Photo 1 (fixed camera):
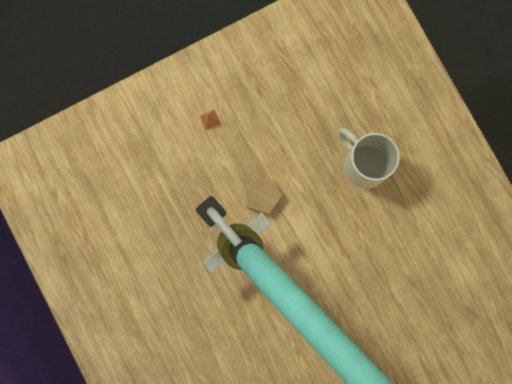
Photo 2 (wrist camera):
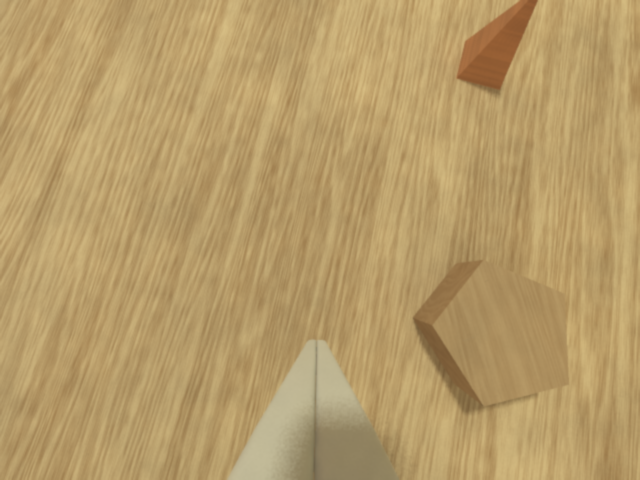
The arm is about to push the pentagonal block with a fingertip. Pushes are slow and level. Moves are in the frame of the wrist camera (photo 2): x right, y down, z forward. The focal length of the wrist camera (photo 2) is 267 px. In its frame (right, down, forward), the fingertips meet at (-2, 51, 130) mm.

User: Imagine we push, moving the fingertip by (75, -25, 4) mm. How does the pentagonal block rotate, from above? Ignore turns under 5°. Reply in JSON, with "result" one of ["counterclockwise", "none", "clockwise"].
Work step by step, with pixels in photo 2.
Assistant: The push goes from (316, 344) to (465, 291).
In photo 2, it goes mostly right.
The center of mass is at (488, 327). Projected to the push's height, it's at (496, 329).
The push's line passes above the center of mass.
Pushing right, above the center of mass, turns it clockwise.
Answer: {"result": "clockwise"}

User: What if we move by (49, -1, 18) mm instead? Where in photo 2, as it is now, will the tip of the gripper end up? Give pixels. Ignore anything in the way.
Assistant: (405, 329)

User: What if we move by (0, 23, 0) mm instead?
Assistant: (316, 391)
